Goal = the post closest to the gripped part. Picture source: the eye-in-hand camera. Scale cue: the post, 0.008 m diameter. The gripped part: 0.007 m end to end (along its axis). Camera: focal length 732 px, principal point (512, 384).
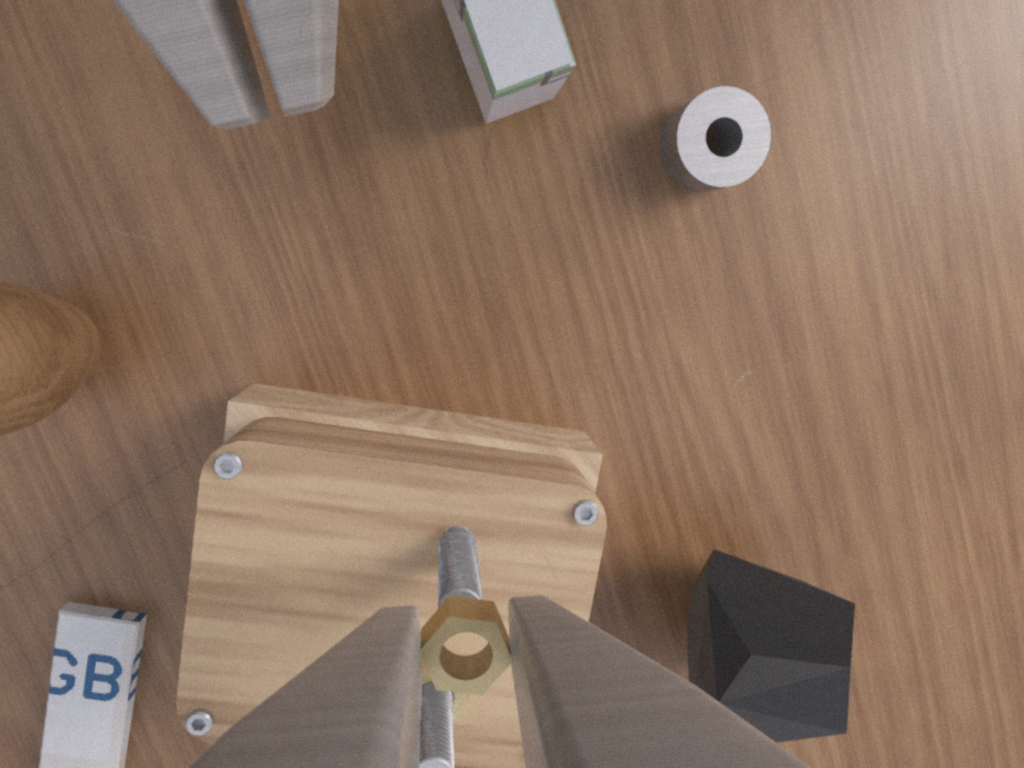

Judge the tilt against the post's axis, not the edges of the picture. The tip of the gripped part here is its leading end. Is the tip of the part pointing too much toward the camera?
Yes
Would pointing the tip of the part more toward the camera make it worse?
Yes
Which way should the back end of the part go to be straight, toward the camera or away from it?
Toward the camera, by 3°.
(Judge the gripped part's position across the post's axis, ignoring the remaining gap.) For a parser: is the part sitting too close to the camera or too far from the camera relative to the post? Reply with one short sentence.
It is too far from the camera.
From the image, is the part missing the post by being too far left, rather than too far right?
No
